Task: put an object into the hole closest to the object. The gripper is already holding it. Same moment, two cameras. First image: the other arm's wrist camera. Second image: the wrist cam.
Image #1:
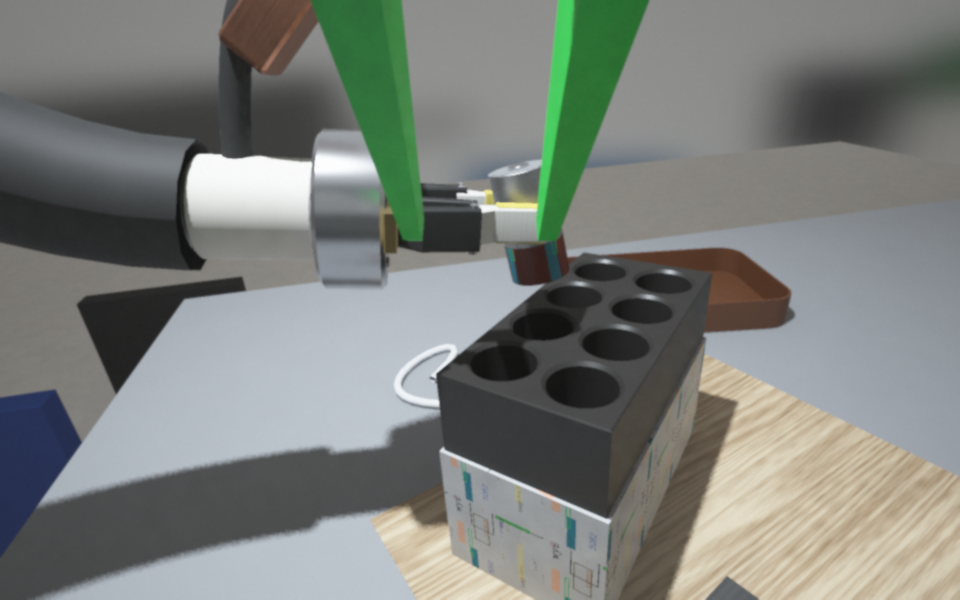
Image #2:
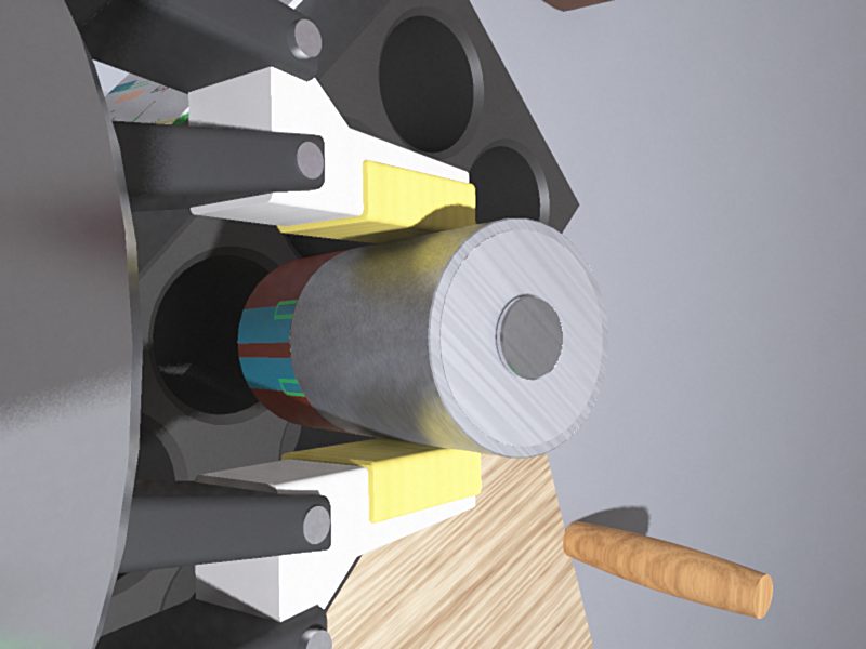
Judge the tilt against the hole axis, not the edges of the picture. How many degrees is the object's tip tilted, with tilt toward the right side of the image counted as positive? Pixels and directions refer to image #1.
10°

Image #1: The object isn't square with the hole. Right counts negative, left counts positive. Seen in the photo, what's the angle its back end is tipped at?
10°

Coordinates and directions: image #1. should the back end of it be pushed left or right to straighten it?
right

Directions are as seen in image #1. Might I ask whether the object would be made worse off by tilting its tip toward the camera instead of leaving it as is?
Yes

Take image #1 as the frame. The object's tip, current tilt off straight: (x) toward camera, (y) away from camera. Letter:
x

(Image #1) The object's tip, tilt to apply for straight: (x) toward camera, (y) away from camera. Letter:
y

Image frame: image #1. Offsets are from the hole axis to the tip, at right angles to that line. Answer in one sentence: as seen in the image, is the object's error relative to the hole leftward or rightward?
Its error is leftward.

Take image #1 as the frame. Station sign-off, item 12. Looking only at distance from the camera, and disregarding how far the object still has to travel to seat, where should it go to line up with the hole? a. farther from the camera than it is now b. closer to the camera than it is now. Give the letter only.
b

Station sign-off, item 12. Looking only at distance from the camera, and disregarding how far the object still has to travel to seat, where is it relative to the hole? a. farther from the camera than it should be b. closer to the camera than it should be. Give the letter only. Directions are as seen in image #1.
a

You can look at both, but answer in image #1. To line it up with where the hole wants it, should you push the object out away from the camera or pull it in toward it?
Pull in
